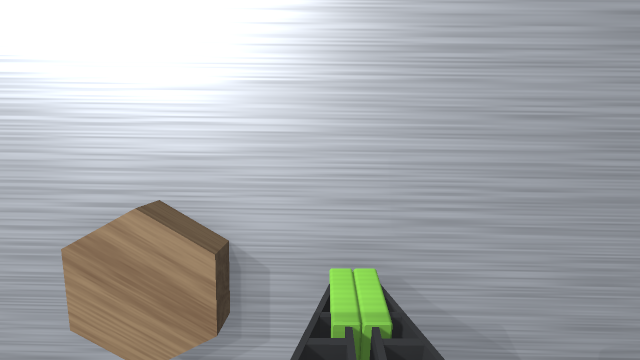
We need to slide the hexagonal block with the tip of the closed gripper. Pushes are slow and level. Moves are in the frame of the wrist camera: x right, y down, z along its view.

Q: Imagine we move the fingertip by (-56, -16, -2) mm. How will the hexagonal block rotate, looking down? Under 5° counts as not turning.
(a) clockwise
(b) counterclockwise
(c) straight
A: b

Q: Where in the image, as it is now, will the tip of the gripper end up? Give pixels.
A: (190, 246)

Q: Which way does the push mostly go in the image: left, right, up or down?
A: left

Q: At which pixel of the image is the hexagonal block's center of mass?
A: (152, 283)
